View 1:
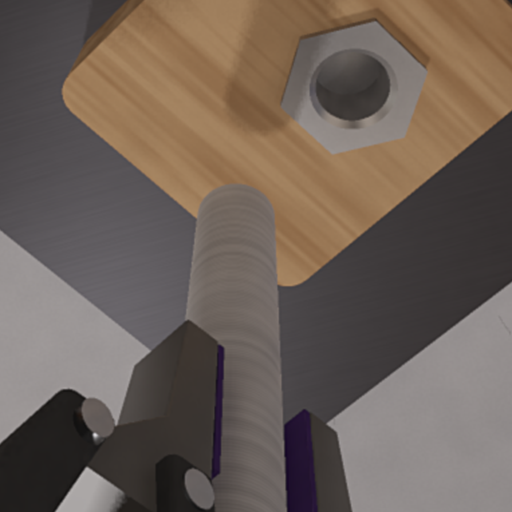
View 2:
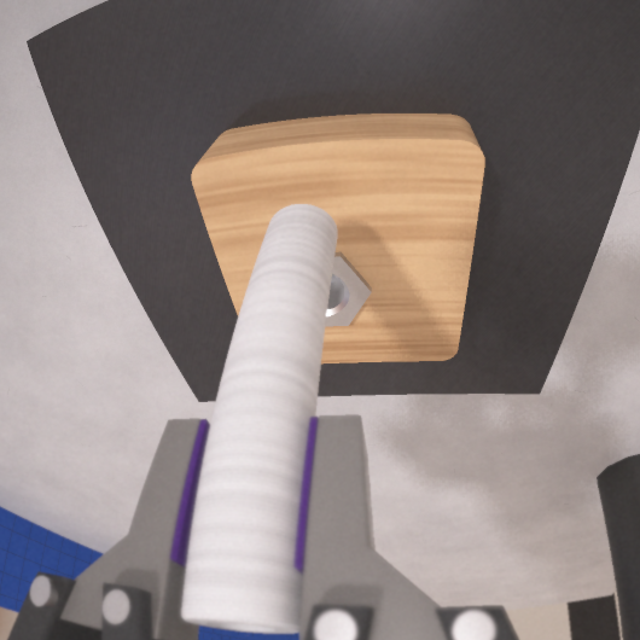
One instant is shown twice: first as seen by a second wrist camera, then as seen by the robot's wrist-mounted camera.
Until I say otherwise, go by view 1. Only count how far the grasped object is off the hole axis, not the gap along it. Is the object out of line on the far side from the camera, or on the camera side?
On the far side from the camera, 20 mm.

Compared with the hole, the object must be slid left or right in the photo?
Right

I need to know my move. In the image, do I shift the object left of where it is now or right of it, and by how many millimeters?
Right of it, 27 mm
